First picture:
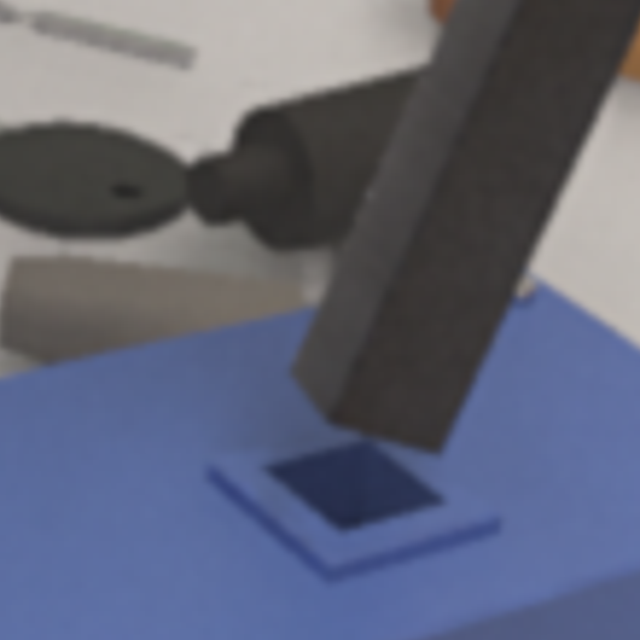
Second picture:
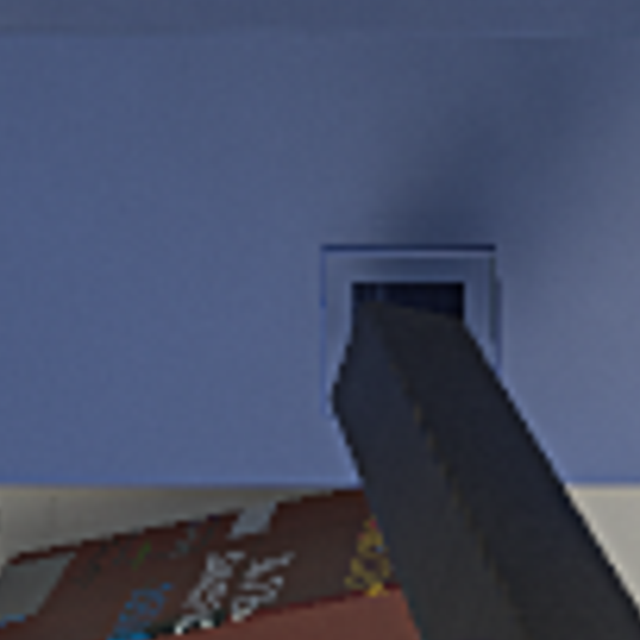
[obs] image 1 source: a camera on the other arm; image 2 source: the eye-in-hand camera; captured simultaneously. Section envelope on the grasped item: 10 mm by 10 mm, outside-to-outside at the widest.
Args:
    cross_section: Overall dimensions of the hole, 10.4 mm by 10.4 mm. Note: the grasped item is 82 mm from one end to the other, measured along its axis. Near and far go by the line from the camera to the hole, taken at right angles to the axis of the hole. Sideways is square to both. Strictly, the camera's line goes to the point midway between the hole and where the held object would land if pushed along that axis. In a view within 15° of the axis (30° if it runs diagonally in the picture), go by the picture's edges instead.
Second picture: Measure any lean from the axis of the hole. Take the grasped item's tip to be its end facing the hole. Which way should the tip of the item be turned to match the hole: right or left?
Right
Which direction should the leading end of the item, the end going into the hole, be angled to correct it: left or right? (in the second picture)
right
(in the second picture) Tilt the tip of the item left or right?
Right
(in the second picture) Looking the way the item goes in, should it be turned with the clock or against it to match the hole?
Against it
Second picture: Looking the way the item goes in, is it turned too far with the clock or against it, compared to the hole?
With it
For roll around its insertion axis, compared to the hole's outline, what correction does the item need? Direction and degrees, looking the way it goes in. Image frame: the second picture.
Counterclockwise 19°
